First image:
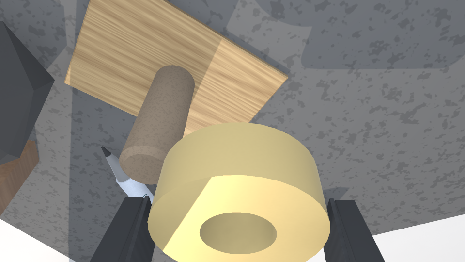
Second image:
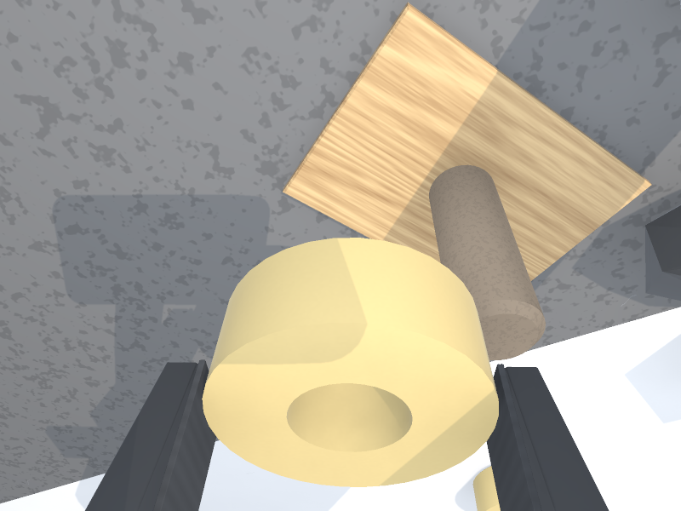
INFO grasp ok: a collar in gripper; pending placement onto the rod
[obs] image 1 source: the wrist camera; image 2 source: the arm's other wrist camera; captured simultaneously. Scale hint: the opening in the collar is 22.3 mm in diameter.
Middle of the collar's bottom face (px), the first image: (239, 181)
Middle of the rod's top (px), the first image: (145, 170)
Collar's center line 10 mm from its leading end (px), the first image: (238, 206)
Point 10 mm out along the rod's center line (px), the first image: (138, 193)
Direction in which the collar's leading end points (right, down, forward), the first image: [0.03, -0.65, 0.76]
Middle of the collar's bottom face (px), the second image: (351, 334)
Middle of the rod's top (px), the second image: (501, 338)
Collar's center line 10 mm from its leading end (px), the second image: (350, 374)
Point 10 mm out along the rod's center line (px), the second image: (511, 377)
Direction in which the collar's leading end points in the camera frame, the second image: [0.03, -0.65, 0.76]
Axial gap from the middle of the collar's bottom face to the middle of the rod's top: 2 mm
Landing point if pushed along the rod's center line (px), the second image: (351, 327)
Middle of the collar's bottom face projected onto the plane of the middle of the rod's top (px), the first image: (239, 177)

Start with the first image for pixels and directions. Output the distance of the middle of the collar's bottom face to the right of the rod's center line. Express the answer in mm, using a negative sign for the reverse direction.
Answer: 32

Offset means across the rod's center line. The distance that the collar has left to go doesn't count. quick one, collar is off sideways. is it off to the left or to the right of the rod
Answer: to the right

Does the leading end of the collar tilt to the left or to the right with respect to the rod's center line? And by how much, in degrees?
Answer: 0°

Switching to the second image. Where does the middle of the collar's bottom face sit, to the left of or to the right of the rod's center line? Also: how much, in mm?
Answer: 31 mm left
